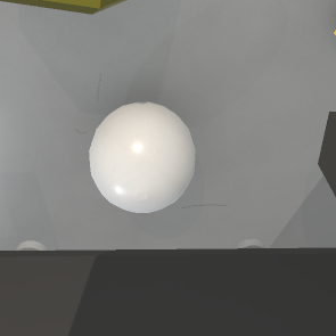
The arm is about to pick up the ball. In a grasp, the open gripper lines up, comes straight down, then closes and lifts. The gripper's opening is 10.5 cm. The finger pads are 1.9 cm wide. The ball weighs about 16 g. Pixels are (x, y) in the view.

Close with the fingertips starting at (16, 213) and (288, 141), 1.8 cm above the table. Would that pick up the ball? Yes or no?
Yes
